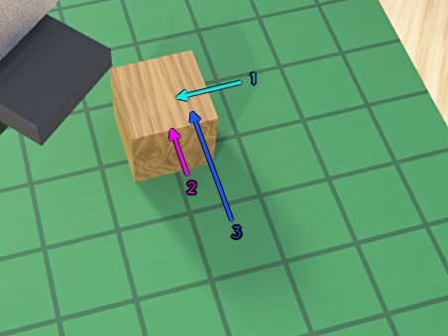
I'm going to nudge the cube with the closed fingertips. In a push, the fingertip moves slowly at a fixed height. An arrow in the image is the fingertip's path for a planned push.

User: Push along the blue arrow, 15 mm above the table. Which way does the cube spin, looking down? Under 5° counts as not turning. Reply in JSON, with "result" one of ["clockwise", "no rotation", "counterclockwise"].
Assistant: {"result": "counterclockwise"}
